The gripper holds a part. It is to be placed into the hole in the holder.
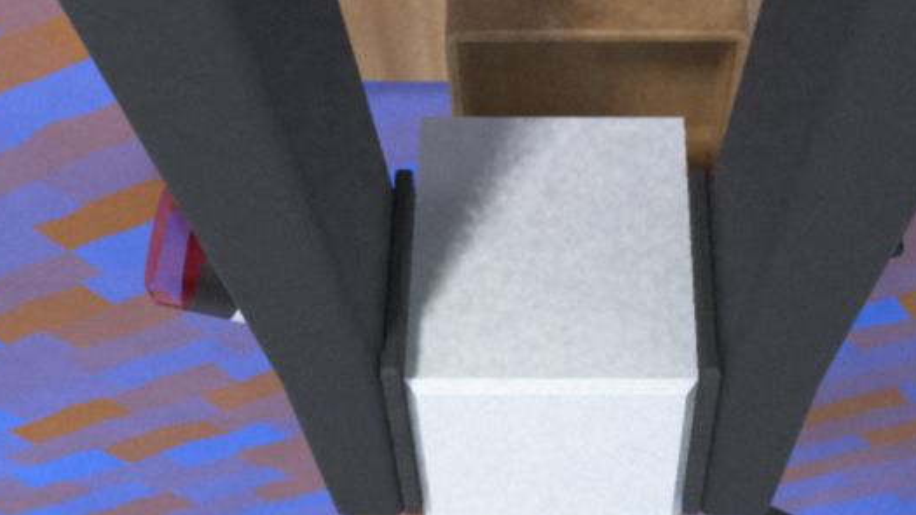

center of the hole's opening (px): x=594, y=125
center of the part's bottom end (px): x=552, y=195
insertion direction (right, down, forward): [0.00, -0.91, 0.42]
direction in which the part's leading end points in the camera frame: [0.00, -0.85, 0.52]
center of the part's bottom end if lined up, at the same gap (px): x=595, y=187
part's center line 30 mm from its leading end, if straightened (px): x=553, y=460
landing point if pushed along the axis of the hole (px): x=552, y=134
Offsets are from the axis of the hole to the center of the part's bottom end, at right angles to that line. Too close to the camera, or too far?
Too far.
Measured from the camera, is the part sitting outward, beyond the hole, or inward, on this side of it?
Outward
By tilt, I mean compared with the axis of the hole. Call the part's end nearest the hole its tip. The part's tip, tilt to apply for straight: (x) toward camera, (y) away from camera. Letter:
x
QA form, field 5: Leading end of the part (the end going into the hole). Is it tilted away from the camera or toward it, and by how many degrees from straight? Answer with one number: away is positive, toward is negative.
7°
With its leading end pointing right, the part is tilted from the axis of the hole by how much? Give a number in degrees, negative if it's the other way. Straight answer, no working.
0
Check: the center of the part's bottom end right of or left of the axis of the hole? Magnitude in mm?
left, 4.4 mm
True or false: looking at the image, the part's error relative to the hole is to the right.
False
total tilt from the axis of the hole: 7 degrees
